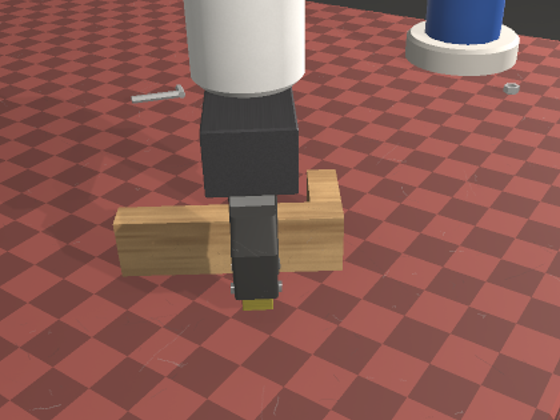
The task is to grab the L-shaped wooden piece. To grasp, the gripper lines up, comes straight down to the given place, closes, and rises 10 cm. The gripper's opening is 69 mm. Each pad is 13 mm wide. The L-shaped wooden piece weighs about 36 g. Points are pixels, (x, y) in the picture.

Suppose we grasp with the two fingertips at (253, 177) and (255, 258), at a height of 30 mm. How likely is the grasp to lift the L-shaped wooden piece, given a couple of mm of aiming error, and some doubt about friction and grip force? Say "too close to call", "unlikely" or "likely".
too close to call
